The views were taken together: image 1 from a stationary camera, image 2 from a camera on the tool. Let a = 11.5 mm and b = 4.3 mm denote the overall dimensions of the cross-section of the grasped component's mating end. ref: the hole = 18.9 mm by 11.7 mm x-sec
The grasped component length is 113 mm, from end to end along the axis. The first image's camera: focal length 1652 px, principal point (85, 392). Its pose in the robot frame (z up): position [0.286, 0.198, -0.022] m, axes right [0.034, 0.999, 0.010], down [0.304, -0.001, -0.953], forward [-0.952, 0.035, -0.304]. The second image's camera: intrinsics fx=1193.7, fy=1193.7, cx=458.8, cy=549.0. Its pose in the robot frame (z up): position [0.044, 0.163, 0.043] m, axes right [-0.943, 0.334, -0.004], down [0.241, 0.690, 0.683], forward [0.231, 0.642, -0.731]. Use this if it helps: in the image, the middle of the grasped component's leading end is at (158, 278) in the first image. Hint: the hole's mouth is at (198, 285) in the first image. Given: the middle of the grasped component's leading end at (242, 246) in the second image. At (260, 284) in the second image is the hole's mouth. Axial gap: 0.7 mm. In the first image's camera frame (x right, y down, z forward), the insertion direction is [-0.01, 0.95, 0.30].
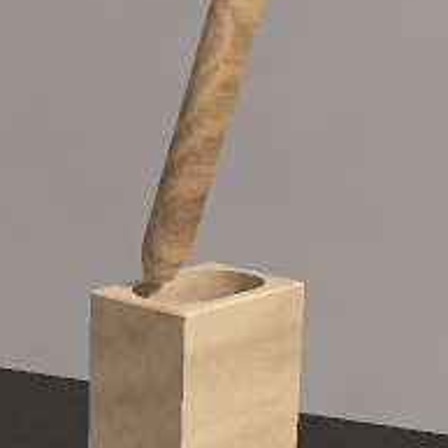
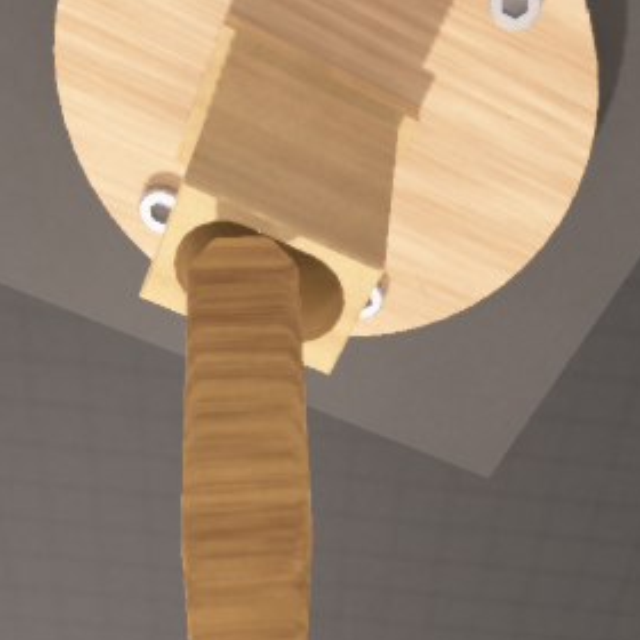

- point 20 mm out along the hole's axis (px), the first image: (203, 123)
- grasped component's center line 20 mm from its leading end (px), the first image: (203, 121)
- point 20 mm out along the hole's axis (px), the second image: (234, 391)
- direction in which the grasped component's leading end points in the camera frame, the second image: [-0.11, -0.83, 0.55]
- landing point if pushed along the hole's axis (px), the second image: (243, 243)
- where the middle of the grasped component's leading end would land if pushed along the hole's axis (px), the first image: (157, 284)
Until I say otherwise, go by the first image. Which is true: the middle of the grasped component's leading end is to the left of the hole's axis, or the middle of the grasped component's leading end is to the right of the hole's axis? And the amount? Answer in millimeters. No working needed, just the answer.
5 mm left
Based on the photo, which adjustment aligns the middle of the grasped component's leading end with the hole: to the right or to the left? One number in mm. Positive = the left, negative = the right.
-5
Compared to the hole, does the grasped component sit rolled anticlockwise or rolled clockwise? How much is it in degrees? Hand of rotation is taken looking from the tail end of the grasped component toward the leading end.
25 degrees anticlockwise
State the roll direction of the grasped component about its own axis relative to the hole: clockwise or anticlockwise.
anticlockwise
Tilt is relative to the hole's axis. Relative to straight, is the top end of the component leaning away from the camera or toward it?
It leans 3 degrees away from the camera.
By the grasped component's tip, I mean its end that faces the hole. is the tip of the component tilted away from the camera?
no
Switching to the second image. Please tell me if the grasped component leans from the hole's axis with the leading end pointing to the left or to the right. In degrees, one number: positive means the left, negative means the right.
+11
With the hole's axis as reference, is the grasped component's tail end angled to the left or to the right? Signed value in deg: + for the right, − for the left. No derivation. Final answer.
+11
